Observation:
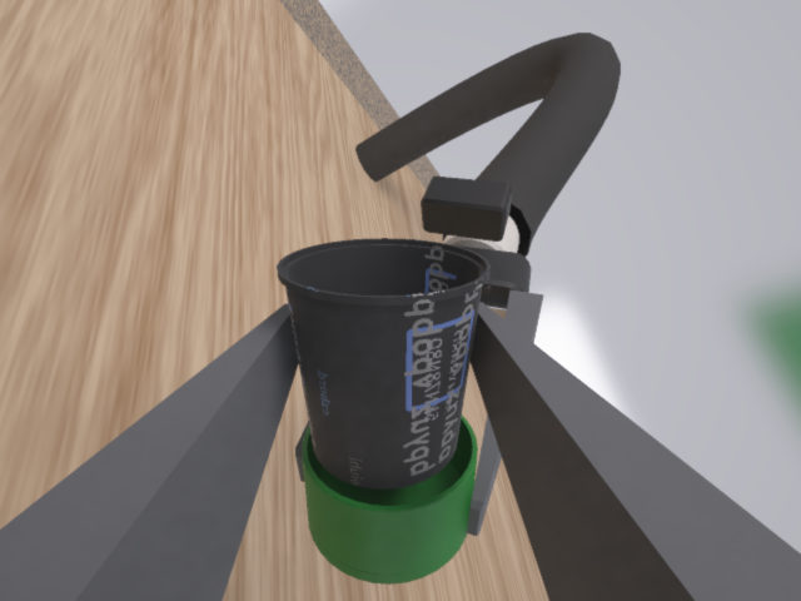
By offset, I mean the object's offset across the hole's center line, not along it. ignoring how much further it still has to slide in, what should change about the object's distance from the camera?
make it closer
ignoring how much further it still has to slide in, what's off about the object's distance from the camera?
it's too far
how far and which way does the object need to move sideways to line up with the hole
1.6 mm right
